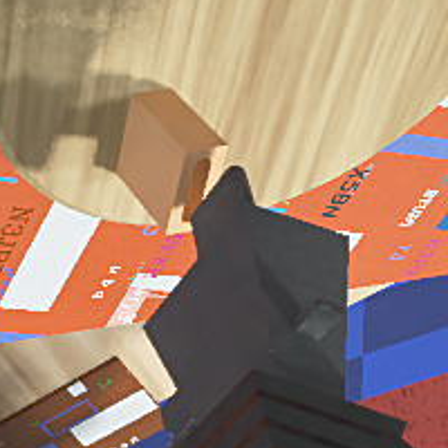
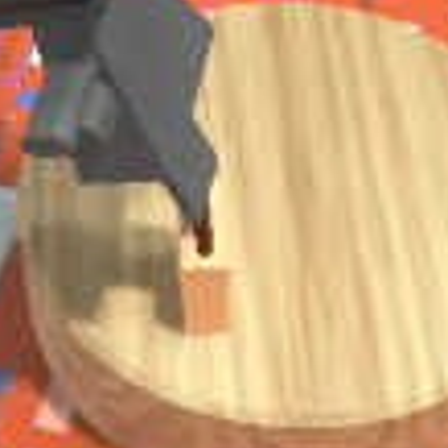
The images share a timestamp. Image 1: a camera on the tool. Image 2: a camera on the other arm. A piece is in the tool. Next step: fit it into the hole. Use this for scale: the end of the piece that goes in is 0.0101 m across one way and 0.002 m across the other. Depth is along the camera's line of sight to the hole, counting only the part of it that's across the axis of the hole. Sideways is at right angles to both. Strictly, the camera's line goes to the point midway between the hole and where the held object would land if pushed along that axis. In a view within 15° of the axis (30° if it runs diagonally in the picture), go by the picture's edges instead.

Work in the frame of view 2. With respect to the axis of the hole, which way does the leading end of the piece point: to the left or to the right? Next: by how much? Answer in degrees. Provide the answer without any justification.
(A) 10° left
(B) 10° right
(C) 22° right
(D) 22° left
C
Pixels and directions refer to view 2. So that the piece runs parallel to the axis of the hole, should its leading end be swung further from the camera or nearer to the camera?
Nearer
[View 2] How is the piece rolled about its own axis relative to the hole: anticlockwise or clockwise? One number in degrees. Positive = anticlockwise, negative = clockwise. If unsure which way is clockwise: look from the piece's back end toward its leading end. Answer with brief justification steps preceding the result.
Across its leading end, its midline runs from (196, 190) to (211, 190)
Matched to the hole, that would run from (196, 192) to (211, 188)
So it's rolled about 18° clockwise
Final answer: -18
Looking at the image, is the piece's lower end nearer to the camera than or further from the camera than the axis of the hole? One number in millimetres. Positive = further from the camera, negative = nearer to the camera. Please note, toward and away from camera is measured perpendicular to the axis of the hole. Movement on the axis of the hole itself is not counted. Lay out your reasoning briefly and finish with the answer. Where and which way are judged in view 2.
View 2: leading end at (203, 190), hole at (202, 222)
View 1: leading end at (216, 194), hole at (196, 191)
Let g be the gap along the axis, d the offset away from view 2's camera, and s the offset to the right in view 2
s ≈ 0.1 mm
In view 2 it looks 3.6 mm out along the axis: 0.63 g + 0.77 d = 3.6
In view 1 it looks 1.6 mm out along the axis: 0.77 g - 0.47 d + 0.44 s = 1.6
Solving: g = 3.3 mm, d = 2.0 mm
Final answer: +2.0
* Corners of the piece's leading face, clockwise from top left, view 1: (230, 163), (246, 168), (203, 223), (188, 218)
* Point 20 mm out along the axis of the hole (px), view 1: (297, 304)
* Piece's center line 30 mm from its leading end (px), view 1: (264, 385)
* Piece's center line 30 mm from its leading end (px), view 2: (93, 14)
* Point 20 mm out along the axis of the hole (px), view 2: (203, 100)
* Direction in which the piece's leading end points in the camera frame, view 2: [0.40, 0.60, 0.69]
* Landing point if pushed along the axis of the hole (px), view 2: (203, 208)
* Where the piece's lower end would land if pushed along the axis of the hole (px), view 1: (201, 178)
